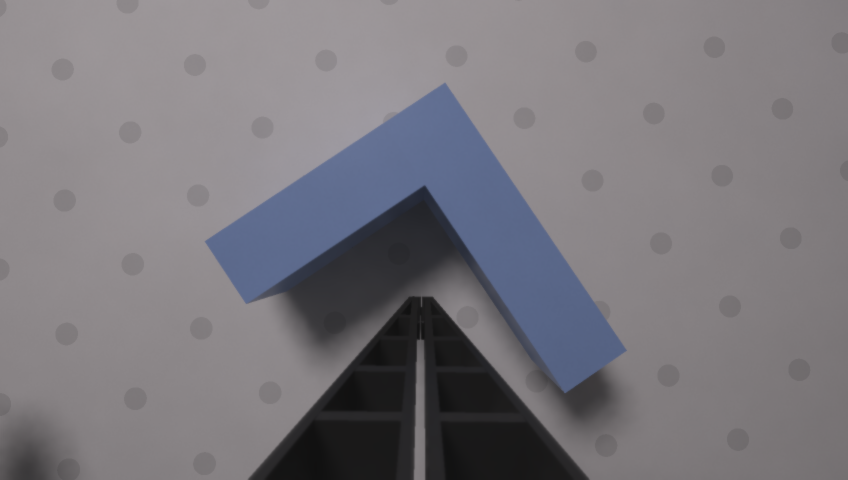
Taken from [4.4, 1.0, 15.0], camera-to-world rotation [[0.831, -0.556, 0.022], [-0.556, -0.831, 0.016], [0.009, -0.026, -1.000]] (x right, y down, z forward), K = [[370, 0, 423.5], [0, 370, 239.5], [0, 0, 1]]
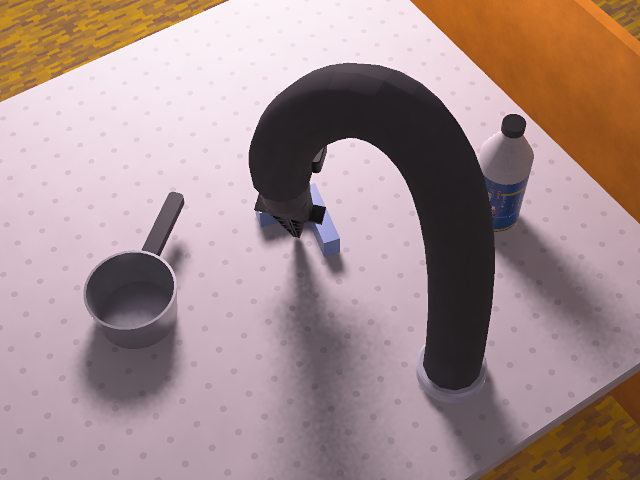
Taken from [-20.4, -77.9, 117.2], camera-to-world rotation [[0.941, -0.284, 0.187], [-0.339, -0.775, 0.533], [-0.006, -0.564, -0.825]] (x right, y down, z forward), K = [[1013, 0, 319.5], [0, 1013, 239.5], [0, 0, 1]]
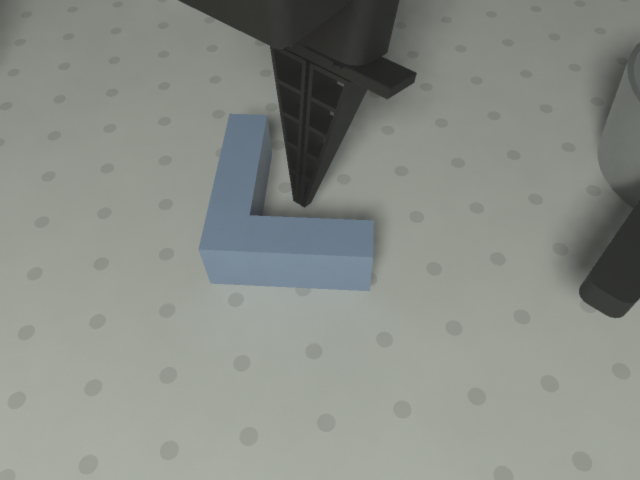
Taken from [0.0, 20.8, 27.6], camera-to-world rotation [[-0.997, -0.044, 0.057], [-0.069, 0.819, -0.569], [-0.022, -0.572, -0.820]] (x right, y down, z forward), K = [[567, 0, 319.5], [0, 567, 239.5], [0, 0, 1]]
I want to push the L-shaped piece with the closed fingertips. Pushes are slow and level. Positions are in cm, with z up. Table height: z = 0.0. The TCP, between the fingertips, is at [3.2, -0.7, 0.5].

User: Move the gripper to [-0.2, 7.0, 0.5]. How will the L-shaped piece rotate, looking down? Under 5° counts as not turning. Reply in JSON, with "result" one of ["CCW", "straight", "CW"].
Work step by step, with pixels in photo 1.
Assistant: The push goes from [421, 304] to [238, 188].
In photo 1, it goes mostly left.
The center of mass is at [428, 229].
The push's line passes below the center of mass.
Pushing left, below the center of mass, turns it clockwise.
Answer: {"result": "CW"}

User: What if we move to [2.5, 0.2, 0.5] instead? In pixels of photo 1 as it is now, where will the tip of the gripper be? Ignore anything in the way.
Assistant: [394, 294]

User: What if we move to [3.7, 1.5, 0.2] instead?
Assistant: [400, 249]

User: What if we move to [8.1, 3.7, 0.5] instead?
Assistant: [462, 140]
